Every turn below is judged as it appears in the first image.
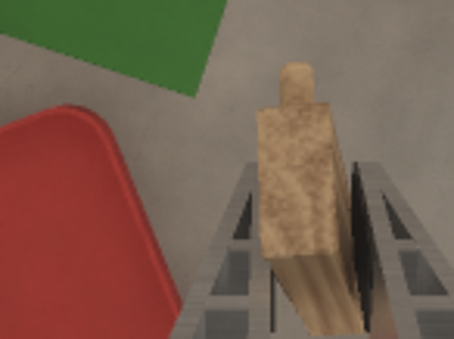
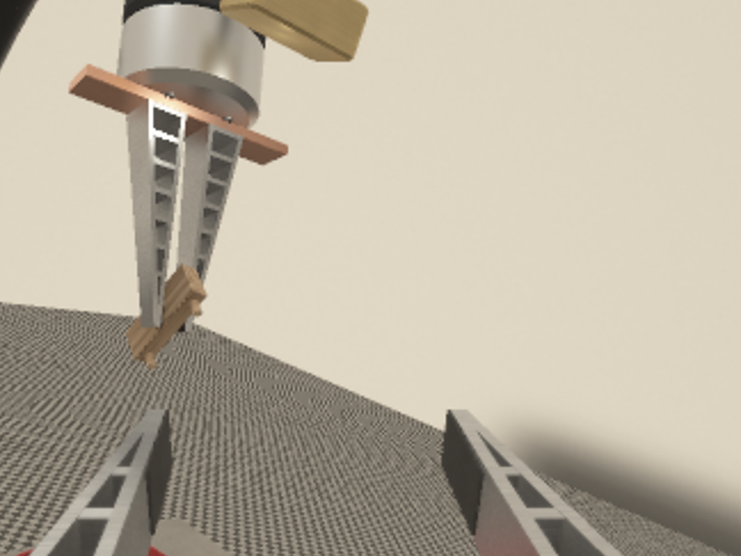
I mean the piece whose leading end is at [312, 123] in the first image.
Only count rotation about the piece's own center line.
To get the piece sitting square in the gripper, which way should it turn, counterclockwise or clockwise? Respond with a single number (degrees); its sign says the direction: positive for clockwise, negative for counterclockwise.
10
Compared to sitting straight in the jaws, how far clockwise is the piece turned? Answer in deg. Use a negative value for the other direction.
-10
